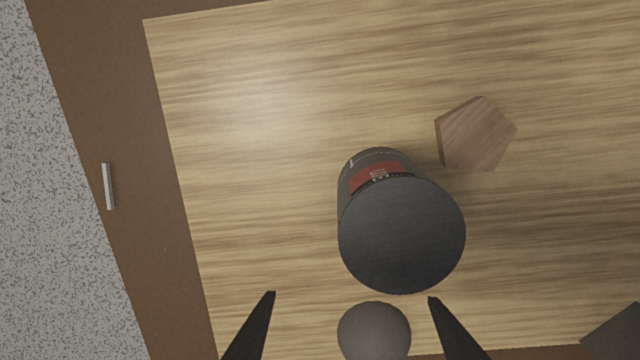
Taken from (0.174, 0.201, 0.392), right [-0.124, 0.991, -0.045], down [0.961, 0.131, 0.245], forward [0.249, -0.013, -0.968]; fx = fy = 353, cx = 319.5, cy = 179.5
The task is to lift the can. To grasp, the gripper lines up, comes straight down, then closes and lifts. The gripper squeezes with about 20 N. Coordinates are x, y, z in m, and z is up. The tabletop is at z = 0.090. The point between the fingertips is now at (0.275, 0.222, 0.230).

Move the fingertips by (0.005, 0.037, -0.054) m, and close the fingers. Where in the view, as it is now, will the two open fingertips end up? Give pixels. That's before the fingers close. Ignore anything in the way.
(343, 262) and (461, 266)

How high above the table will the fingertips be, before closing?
0.086 m

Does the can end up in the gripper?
No.

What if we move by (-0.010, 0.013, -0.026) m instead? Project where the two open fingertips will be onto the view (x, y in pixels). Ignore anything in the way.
(307, 256) and (442, 260)

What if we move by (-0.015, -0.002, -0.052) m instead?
(288, 228) and (408, 232)

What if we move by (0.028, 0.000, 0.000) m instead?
(270, 339) and (416, 346)

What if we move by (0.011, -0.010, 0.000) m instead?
(256, 310) and (404, 315)

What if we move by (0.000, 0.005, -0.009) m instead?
(287, 285) and (432, 290)

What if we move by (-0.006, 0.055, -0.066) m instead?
(371, 243) and (485, 247)

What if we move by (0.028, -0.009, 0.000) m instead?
(254, 336) and (399, 342)
